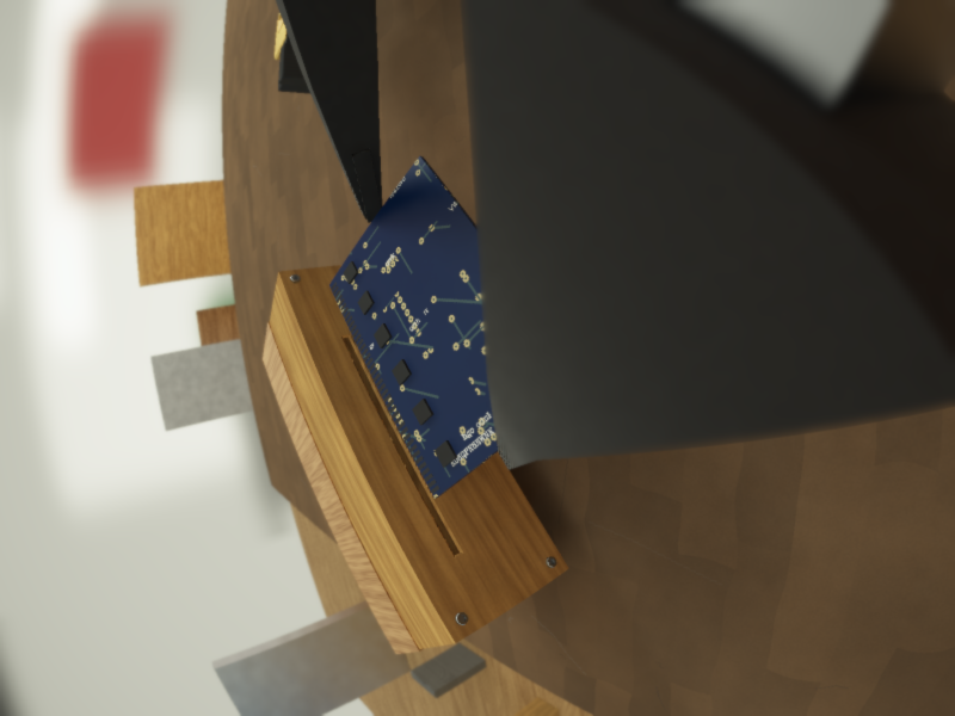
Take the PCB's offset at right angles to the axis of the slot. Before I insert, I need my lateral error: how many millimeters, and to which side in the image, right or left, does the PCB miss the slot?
14.6 mm, left

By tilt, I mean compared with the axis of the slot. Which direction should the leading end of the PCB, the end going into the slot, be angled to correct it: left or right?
right

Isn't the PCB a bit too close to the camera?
No

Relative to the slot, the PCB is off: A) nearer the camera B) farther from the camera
B

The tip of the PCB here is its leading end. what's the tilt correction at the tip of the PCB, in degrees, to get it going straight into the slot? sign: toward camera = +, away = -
-12.7°

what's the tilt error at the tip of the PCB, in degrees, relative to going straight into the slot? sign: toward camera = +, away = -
+12.7°

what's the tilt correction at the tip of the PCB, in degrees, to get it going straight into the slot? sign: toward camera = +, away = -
-12.7°
